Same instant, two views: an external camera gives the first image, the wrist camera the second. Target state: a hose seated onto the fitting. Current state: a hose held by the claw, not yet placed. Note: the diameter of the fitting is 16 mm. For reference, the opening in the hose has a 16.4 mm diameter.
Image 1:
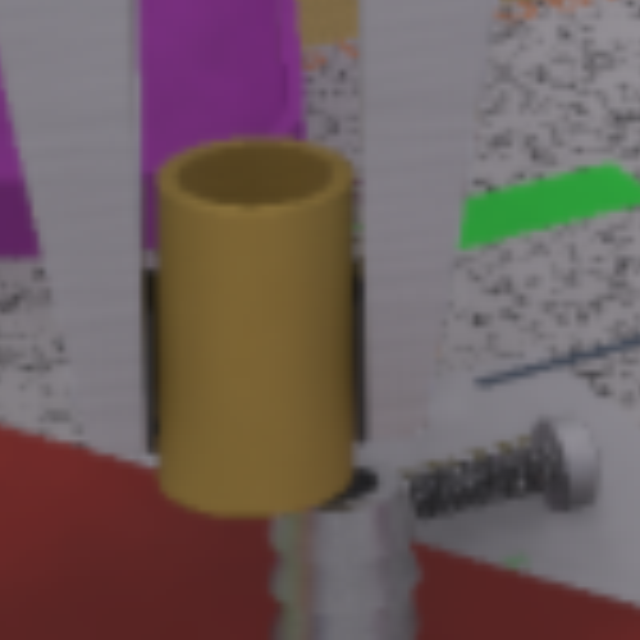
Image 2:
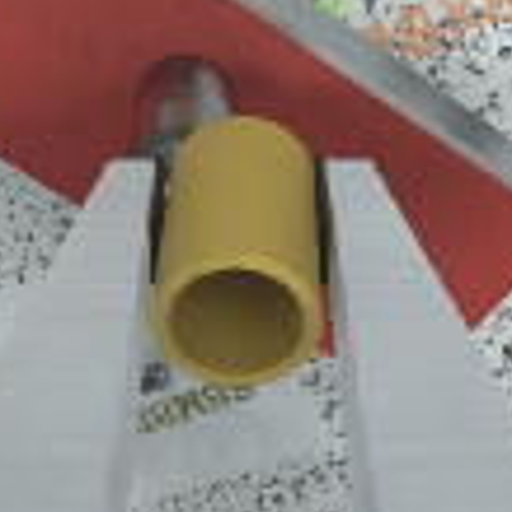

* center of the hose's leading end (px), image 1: [256, 475]
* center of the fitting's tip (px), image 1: [341, 483]
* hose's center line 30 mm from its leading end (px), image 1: [255, 211]
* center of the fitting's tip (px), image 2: [179, 164]
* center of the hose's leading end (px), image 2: [242, 178]
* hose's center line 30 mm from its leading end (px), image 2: [237, 303]
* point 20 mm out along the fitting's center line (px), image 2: [172, 238]
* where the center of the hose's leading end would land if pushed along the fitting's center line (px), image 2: [242, 176]
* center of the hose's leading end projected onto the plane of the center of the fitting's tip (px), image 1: [256, 479]

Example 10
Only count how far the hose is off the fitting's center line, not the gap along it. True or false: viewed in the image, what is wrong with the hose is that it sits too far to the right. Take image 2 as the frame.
True

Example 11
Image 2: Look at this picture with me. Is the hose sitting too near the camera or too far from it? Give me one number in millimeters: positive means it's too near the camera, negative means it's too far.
-1.4 mm

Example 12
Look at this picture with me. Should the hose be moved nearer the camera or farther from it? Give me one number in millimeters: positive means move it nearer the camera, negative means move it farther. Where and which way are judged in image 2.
+1.4 mm

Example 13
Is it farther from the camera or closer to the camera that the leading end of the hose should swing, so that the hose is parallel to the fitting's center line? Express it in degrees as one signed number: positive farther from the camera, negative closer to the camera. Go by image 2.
2

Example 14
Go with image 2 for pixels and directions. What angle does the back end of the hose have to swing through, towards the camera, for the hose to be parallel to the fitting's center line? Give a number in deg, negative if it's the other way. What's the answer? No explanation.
2

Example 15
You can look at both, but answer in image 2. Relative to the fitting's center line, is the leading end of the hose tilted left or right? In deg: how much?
right, 1°
